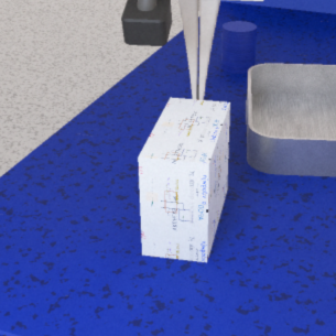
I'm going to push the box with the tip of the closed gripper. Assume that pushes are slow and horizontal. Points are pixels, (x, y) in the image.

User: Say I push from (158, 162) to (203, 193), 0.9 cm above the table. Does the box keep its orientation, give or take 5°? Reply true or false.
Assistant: false
